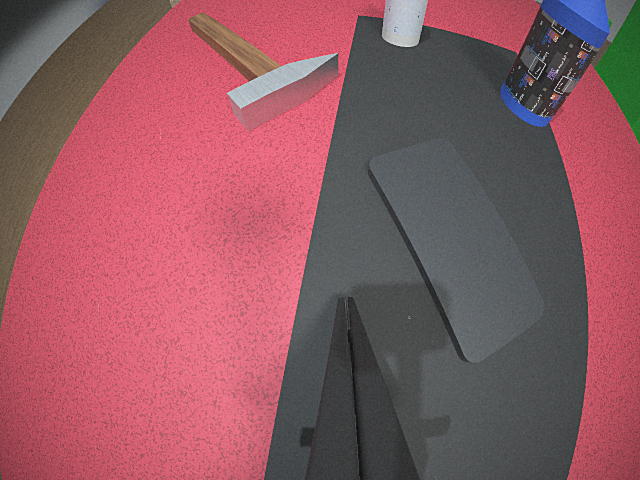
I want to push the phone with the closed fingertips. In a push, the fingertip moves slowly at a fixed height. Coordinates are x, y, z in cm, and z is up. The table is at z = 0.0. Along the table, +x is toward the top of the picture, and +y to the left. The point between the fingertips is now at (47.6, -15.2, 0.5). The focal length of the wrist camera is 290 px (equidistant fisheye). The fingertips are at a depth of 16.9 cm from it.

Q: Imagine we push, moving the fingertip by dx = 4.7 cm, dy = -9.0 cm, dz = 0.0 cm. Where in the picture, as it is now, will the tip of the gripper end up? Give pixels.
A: (470, 229)

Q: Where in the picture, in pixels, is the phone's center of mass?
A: (460, 237)

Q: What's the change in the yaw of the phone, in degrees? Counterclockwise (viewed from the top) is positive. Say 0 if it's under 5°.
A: 0
